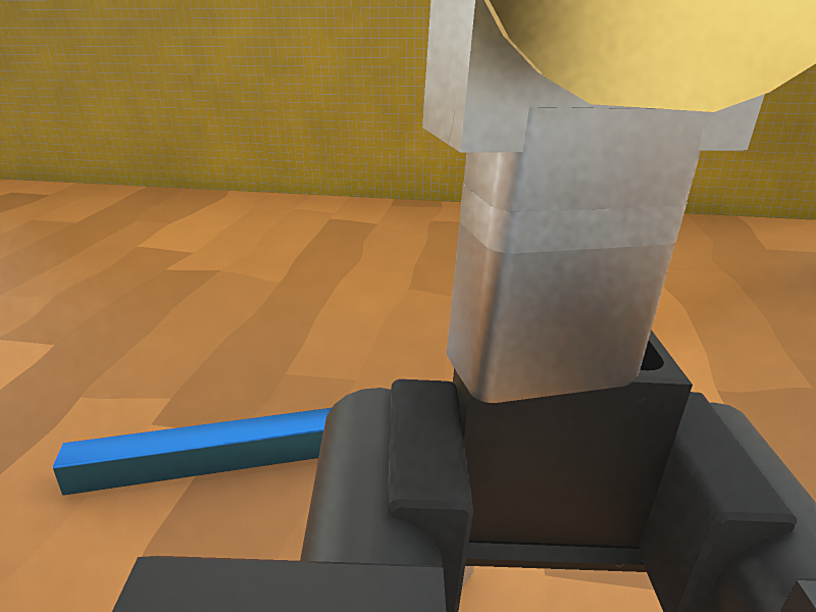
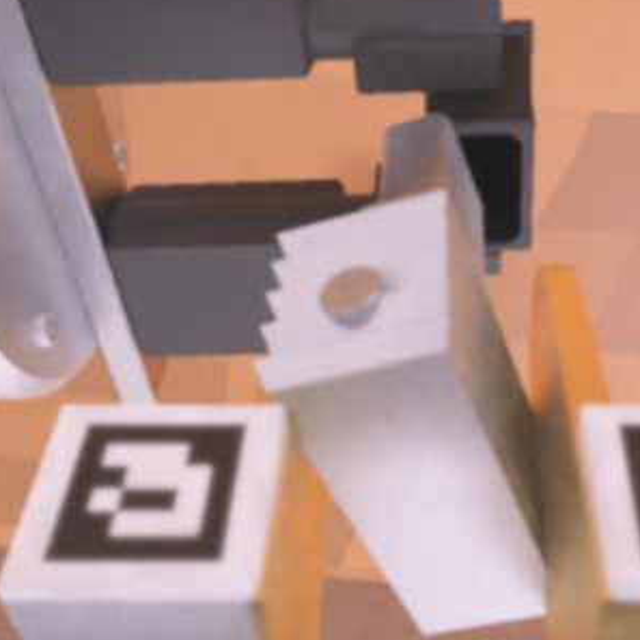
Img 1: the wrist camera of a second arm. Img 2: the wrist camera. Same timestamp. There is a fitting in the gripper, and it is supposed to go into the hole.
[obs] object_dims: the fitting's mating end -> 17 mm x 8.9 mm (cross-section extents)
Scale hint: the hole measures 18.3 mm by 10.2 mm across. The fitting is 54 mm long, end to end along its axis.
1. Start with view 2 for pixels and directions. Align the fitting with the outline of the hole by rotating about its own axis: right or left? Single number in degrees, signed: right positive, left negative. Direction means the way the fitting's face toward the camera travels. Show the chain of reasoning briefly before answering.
Across its tip, its midline runs from (403, 178) to (464, 161)
Matched to the hole, that would run from (401, 170) to (465, 168)
So it's rolled about 16° left
=> 16

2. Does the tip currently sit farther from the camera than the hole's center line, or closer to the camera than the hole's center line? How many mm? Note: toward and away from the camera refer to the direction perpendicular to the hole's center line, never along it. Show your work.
View 2: tip at (433, 169), hole at (483, 192)
View 1: tip at (540, 368), hole at (567, 341)
Let g be the gap along the axis, d the offset away from view 2's camera, and s the offset to the right in view 2
s ≈ -6.6 mm
In view 2 it looks -3.4 mm out along the axis: 0.59 g + 0.81 d + 0.03 s = -3.4
In view 1 it looks -3.1 mm out along the axis: 0.88 g + 0.16 d + 0.45 s = -3.1
Solving: g = 0.7 mm, d = -4.4 mm
=> Closer, 4.4 mm

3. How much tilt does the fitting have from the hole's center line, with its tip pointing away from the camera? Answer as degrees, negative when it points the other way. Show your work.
If it were straight, the fitting would be seen about 35° from end-on
It's seen about 35° from end-on
Its rear end leans 35 - 35 = 0°
=> 0

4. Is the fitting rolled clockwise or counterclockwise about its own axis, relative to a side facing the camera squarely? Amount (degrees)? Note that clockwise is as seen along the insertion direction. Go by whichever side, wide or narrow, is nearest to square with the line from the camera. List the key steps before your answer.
Across its tip, its midline runs from (403, 178) to (464, 161)
Square to the camera, that would run from (401, 169) to (465, 169)
So it's rolled about 18° counterclockwise
=> Counterclockwise, 18°

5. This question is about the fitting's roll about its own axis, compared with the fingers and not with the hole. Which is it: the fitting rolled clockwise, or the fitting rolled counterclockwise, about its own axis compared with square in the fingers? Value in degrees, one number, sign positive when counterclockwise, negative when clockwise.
18
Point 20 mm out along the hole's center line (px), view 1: (606, 149)
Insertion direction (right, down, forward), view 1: [-0.06, 0.89, 0.46]
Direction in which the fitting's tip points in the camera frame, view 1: [-0.06, 0.89, 0.46]
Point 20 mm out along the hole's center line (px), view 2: (490, 291)
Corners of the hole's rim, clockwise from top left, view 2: (443, 135), (523, 132), (521, 244), (448, 246)
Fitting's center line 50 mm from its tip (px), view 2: (433, 477)
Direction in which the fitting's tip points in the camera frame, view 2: [0.00, -0.67, 0.74]
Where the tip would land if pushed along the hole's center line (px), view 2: (433, 167)
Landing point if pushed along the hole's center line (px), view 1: (539, 373)

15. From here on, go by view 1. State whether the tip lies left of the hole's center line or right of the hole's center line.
Left

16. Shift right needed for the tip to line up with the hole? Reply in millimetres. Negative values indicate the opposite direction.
2.0
